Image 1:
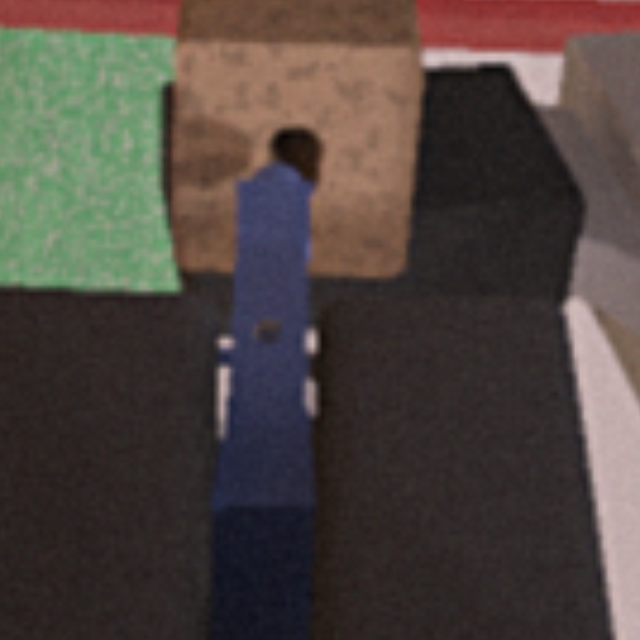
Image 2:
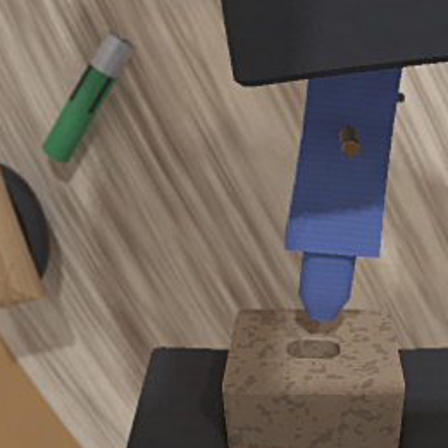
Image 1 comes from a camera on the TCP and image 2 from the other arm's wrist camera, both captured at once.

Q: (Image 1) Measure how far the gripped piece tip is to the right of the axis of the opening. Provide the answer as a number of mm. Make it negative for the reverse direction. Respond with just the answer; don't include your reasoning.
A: -1.0
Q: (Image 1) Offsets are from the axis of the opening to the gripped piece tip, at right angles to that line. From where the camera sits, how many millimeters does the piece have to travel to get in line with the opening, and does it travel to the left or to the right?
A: 1.0 mm, to the right
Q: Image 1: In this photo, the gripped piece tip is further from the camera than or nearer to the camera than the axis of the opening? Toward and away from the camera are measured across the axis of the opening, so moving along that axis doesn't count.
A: nearer
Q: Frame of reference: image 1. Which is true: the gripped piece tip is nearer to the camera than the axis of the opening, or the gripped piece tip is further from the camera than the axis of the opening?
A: nearer
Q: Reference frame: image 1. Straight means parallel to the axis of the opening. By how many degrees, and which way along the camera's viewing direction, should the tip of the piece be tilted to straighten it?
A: 6° toward the camera
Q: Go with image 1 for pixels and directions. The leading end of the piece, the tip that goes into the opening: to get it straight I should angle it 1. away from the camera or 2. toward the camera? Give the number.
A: 2
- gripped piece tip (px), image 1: [274, 181]
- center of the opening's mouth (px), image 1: [293, 164]
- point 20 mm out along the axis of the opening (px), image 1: [293, 398]
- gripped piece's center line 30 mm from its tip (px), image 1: [263, 531]
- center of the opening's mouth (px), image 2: [313, 348]
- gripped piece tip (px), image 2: [321, 317]
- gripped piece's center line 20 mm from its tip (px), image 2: [349, 105]
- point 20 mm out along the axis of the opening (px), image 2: [313, 141]
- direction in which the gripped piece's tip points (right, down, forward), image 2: [-0.11, 0.94, 0.33]
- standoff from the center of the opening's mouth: 2.8 mm
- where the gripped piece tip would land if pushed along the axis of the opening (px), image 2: [320, 341]
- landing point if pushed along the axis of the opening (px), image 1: [275, 153]
